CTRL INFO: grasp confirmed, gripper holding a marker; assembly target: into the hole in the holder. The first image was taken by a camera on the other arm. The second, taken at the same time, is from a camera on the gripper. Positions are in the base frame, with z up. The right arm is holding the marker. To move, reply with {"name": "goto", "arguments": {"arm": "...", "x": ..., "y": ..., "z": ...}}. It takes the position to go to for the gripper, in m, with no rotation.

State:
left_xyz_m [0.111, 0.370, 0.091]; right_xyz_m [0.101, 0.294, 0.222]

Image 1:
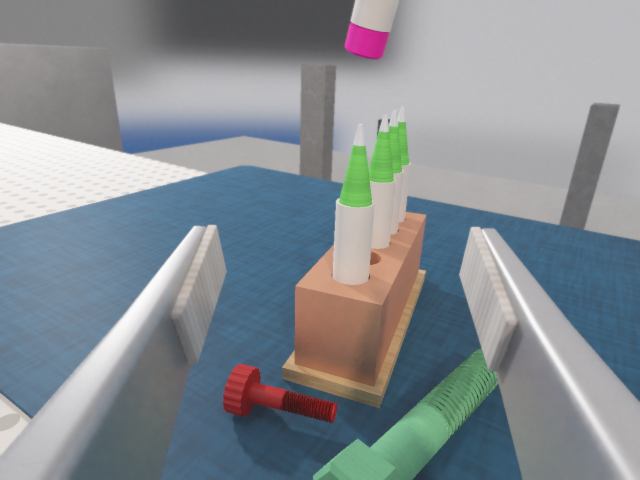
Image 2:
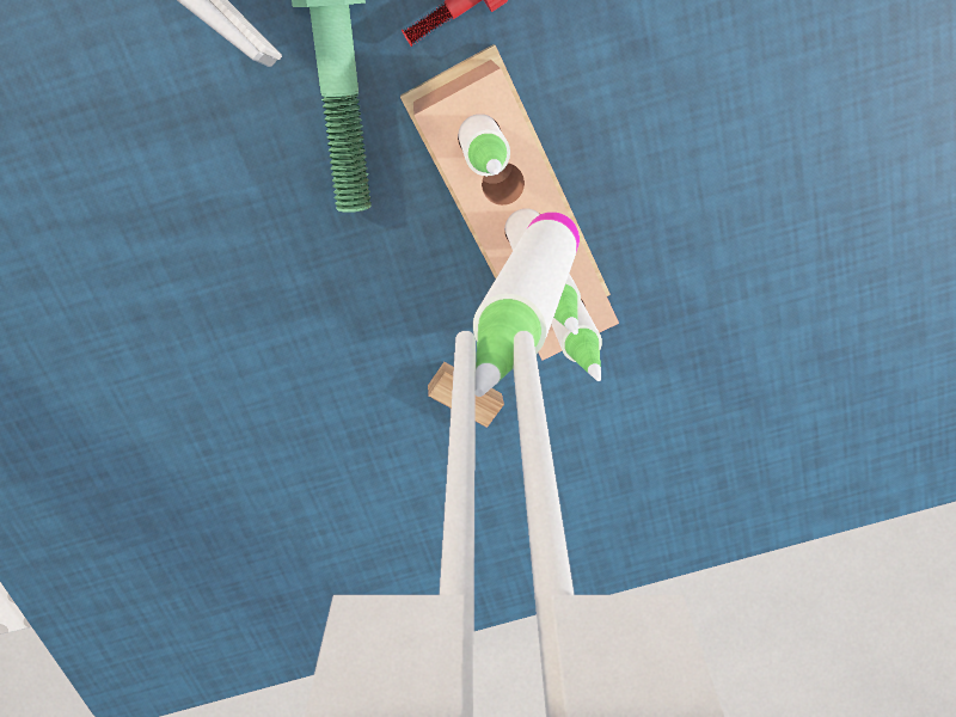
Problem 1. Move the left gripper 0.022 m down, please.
{"name": "goto", "arguments": {"arm": "left", "x": 0.111, "y": 0.370, "z": 0.069}}
